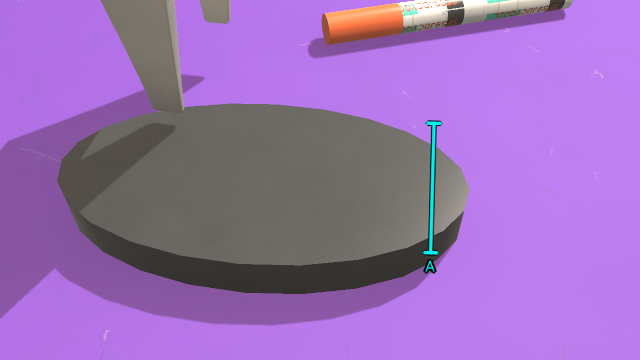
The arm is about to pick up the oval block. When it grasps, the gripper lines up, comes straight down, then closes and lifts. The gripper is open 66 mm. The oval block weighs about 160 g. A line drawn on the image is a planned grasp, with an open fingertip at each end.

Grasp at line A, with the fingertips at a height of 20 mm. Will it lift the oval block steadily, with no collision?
No.
